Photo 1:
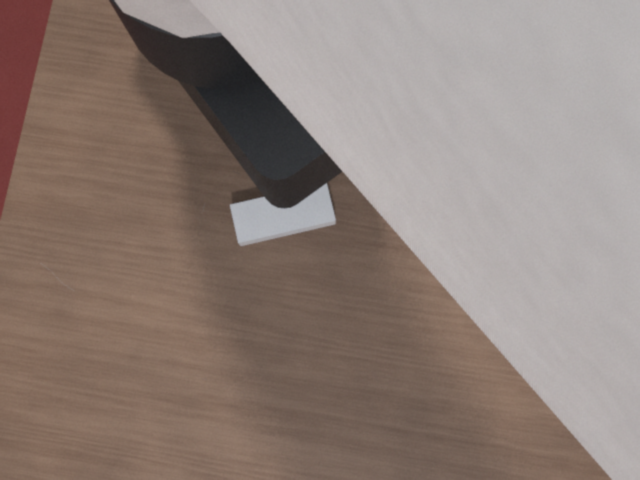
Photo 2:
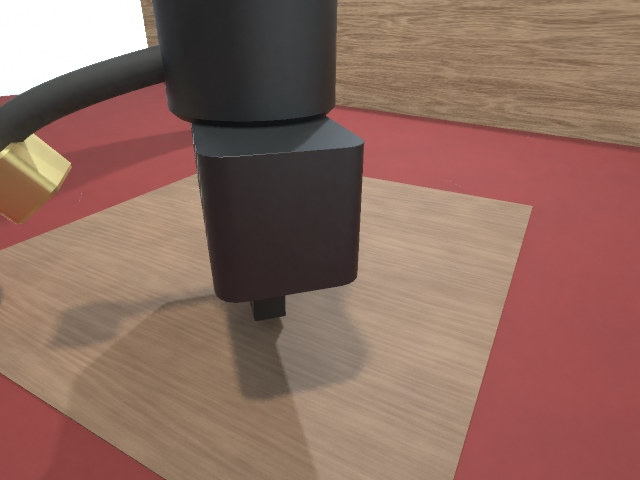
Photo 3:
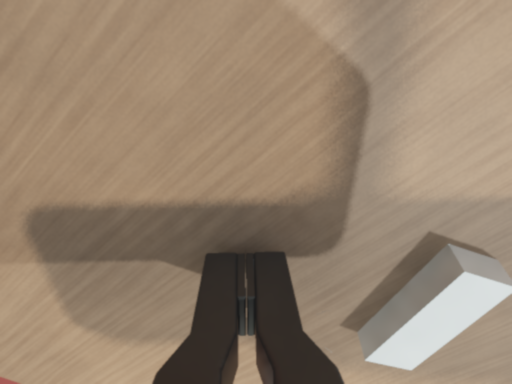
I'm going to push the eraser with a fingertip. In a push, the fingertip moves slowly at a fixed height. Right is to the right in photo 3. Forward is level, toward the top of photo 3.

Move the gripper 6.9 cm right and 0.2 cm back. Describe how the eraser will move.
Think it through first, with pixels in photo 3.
The push goes from (245, 272) to (469, 270).
In photo 3, it goes mostly right.
The center of mass is at (427, 312).
The push's line passes above the center of mass.
Pushing right, above the center of mass, turns it clockwise.
Answer: It slides, and turns clockwise by about 40° (seen from above).
